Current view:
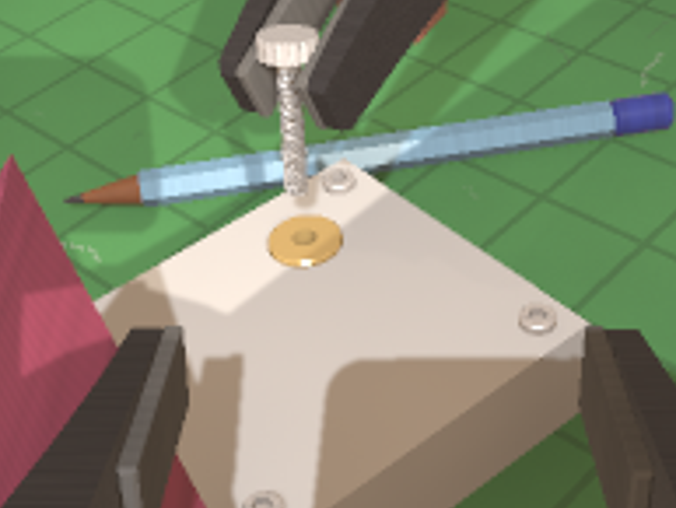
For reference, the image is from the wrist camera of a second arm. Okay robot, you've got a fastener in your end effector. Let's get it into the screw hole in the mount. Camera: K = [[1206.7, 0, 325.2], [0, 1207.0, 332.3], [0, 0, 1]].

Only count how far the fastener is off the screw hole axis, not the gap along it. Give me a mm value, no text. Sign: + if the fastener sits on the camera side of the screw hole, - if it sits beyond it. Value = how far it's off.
-2.9
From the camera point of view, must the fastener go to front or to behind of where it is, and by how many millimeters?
To front, 2.9 mm
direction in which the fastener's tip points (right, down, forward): [0.04, 0.84, 0.53]
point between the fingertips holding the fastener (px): [280, 102]
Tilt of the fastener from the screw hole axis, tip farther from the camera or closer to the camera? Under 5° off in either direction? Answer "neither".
closer
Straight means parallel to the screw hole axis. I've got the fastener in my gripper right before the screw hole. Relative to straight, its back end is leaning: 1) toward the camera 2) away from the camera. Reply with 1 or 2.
2
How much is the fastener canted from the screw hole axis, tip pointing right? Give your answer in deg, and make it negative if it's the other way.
-5
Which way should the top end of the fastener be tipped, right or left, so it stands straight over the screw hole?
It should be tipped left.
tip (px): [296, 191]
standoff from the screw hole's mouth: 7.6 mm
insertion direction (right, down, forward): [0.11, 0.70, 0.70]
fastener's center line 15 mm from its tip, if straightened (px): [284, 116]
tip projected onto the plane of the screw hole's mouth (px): [301, 226]
